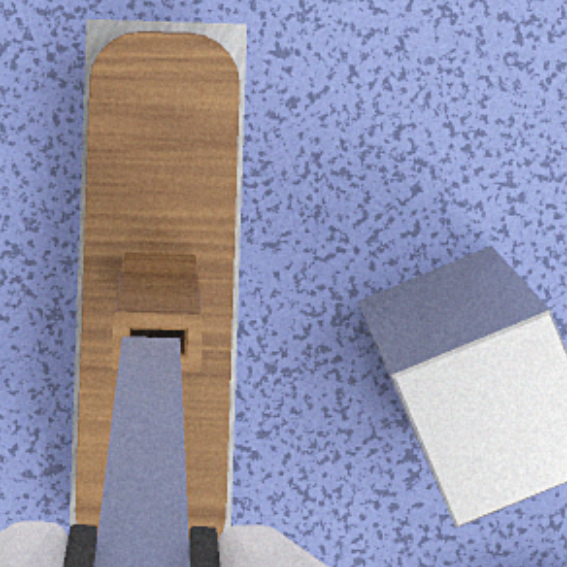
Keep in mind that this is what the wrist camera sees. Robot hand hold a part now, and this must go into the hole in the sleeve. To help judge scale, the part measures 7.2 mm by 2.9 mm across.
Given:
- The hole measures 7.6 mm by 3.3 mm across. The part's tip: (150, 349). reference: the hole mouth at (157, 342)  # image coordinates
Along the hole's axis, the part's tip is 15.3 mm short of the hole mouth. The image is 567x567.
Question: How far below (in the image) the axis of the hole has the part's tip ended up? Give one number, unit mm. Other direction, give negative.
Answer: -3.1
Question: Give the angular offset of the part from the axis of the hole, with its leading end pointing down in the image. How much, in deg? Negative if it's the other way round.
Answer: 0
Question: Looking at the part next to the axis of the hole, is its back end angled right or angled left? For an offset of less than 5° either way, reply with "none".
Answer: none
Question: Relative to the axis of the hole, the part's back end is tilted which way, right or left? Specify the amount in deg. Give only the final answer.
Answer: 0°
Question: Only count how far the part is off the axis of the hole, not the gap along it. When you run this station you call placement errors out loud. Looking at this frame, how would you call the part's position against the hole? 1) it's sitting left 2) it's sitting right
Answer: 1
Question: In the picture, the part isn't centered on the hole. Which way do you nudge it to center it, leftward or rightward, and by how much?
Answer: Rightward, 0.7 mm
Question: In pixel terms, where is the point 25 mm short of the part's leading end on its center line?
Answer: (148, 414)
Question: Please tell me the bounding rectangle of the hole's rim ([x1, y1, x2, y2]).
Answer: [129, 329, 185, 355]
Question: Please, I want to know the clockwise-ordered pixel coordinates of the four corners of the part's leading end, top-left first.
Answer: (122, 336), (179, 337), (179, 361), (121, 360)
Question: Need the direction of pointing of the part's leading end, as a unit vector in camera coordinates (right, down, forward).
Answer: [0.00, 0.01, 1.00]
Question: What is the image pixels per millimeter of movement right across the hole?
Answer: 7.3
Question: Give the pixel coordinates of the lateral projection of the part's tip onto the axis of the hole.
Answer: (156, 374)
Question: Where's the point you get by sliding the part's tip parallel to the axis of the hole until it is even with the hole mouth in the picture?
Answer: (152, 319)
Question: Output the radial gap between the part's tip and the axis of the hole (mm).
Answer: 3.2
